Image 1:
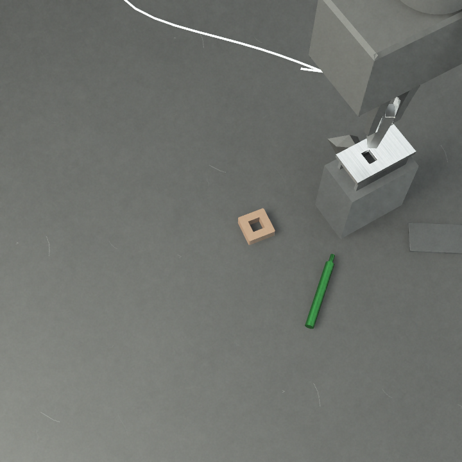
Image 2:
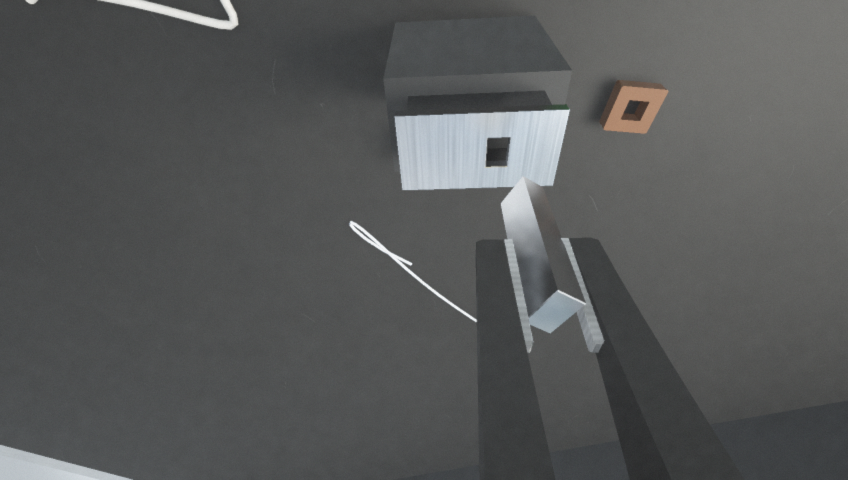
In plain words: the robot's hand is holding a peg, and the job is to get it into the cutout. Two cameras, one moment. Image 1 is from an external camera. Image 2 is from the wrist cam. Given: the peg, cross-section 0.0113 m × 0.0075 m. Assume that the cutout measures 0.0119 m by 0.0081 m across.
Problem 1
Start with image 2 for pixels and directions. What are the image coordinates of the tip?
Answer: [521, 195]

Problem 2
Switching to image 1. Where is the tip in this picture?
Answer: [371, 141]

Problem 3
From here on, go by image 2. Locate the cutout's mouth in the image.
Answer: [497, 152]

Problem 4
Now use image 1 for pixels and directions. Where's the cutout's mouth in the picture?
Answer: [369, 156]

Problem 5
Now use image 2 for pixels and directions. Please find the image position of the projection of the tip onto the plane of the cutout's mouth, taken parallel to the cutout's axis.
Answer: [509, 150]

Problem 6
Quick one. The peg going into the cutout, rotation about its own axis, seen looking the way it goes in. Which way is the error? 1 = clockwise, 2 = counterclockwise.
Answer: 1

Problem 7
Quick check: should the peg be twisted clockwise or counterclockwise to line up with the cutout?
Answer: counterclockwise

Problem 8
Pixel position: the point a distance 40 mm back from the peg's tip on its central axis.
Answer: [546, 285]

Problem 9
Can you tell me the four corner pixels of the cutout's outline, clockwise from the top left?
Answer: [487, 138], [510, 137], [507, 166], [485, 167]

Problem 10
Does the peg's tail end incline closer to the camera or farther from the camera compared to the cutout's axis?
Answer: closer

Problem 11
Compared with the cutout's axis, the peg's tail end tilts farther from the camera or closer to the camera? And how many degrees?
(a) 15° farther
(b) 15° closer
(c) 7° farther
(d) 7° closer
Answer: d

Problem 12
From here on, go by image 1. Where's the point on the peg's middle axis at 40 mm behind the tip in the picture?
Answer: [386, 116]

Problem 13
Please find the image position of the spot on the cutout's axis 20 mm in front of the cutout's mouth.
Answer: [373, 143]

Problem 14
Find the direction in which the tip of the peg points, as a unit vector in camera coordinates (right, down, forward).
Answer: [-0.11, 0.37, 0.92]

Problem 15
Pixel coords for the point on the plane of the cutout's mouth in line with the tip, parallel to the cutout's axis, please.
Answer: [365, 159]

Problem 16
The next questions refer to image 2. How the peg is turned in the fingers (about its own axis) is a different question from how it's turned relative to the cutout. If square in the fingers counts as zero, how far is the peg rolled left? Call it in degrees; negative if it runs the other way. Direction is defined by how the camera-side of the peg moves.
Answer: -31

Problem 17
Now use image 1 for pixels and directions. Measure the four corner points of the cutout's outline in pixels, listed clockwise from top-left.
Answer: [361, 153], [369, 148], [377, 159], [369, 164]

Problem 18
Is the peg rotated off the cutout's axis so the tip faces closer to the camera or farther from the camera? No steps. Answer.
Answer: farther

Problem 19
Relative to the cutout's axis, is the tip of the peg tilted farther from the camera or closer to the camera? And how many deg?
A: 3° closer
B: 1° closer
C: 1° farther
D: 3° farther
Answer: D
